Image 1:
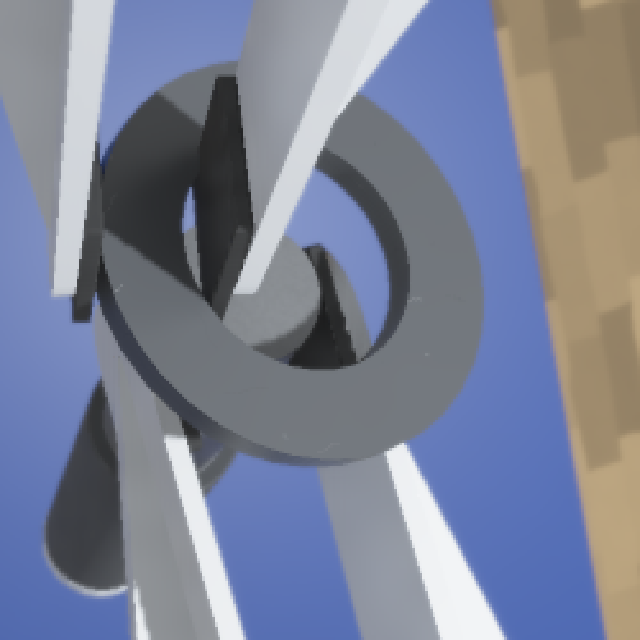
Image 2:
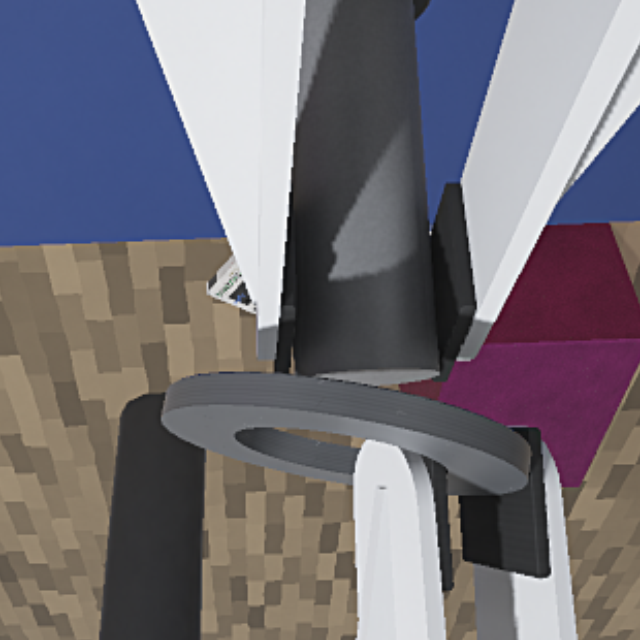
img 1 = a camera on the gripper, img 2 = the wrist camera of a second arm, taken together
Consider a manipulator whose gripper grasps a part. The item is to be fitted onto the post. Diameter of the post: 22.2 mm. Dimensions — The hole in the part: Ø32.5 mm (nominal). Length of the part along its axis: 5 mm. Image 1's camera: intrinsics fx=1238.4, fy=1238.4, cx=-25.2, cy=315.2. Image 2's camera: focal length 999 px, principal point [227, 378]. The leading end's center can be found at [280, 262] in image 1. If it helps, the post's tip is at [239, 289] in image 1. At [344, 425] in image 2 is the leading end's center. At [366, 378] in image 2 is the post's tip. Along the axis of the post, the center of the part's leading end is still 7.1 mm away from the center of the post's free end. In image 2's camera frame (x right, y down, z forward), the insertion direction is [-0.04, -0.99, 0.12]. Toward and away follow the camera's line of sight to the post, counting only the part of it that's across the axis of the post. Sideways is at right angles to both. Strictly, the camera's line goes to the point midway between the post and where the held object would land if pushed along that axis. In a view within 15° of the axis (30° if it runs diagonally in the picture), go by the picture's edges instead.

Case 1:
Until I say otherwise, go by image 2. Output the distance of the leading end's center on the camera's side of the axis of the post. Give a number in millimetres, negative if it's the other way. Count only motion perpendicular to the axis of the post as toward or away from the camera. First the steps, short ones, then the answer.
Image 2: leading end at [344, 425], post at [366, 378]
Image 1: leading end at [280, 262], post at [239, 289]
Let g be the gap along the axis, d the offset away from image 2's camera, and s the offset to the right in image 2
s ≈ -3.9 mm
In image 2 it looks 6.9 mm out along the axis: 0.99 g + 0.12 d = 6.9
In image 1 it looks 2.9 mm across the axis (right is positive): -0.83 d - 0.56 s = 2.9
Solving: g = 7.1 mm, d = -0.9 mm
Answer: 0.9

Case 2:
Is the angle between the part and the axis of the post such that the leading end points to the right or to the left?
Right

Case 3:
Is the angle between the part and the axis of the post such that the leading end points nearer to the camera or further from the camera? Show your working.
If it were straight, the part would be seen about 86° from end-on
It's seen about 78° from end-on
Its tail end leans 86 - 78 = 8° nearer to the camera, so its leading end points further from the camera
Answer: Further
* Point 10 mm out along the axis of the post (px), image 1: [257, 258]
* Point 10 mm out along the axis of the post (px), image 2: [370, 443]
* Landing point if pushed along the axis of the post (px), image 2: [341, 379]
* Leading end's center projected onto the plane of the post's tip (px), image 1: [267, 284]

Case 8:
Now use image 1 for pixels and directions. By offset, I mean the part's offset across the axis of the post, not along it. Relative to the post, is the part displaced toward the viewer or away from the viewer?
Away from the viewer

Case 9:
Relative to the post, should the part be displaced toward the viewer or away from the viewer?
Toward the viewer

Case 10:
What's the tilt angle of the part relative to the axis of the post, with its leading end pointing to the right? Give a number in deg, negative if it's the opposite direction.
-14
